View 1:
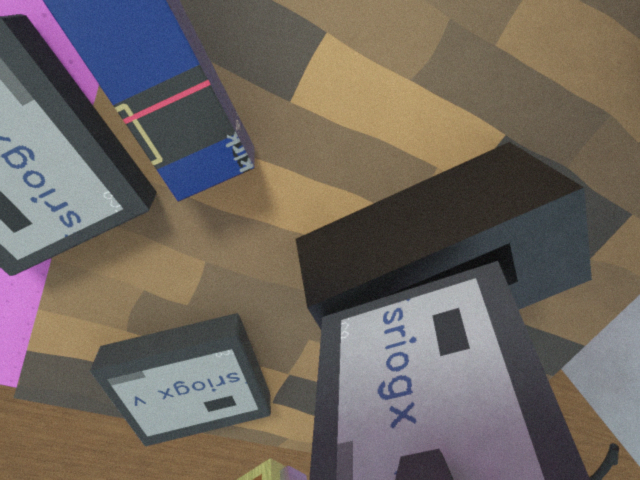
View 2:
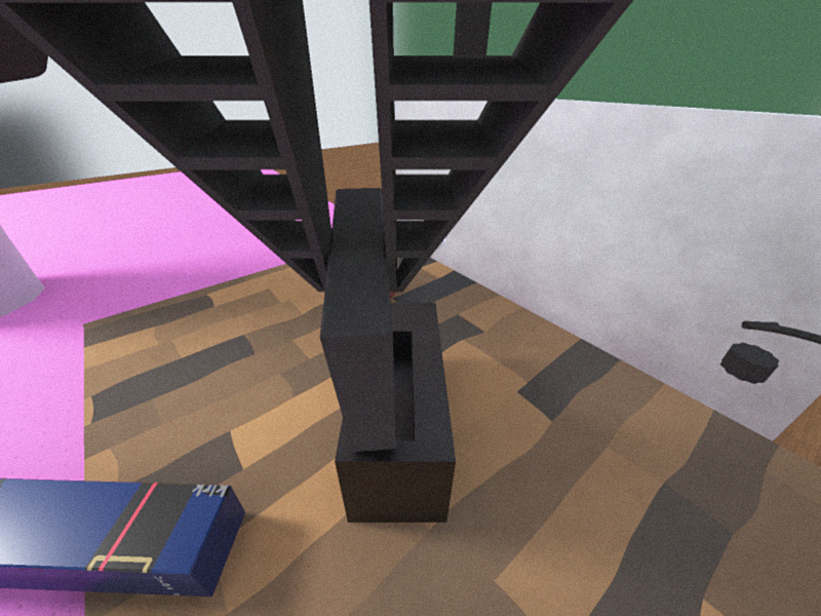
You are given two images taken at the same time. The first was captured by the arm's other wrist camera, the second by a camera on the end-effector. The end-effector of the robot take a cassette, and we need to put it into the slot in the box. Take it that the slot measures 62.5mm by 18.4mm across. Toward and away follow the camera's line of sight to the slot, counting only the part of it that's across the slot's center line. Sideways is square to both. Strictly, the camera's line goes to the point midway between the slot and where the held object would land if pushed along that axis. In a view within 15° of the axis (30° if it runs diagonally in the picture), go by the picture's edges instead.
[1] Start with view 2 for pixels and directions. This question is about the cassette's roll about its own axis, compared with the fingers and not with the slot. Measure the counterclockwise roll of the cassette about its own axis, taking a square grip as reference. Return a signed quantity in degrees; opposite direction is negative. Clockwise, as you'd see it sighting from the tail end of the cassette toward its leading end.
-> 5

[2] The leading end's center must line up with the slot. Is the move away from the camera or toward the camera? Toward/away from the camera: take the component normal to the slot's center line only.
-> Away

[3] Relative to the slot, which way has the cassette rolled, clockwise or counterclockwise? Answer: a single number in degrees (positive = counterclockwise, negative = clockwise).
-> 5

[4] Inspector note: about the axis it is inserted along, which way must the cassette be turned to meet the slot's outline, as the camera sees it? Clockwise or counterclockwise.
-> clockwise

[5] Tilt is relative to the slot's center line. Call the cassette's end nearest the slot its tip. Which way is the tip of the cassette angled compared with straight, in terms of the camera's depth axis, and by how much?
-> Away from the camera, 13°

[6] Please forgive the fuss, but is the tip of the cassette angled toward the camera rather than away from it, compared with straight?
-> No

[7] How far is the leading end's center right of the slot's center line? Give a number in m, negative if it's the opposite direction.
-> -0.008

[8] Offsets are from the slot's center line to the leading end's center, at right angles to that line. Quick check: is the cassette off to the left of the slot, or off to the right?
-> It's off to the left.
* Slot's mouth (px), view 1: (429, 298)
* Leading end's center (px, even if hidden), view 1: (411, 304)
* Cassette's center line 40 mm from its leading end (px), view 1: (428, 418)
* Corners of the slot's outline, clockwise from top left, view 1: (338, 316), (509, 242), (518, 281), (356, 349)
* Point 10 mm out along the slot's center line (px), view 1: (439, 317)
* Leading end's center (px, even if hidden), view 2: (372, 376)
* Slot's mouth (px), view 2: (392, 376)
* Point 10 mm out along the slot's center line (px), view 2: (391, 359)
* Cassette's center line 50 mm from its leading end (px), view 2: (363, 289)
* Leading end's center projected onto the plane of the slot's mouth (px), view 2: (373, 387)
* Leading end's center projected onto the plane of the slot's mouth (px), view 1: (405, 291)

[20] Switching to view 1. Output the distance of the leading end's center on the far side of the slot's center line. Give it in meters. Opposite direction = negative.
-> -0.008
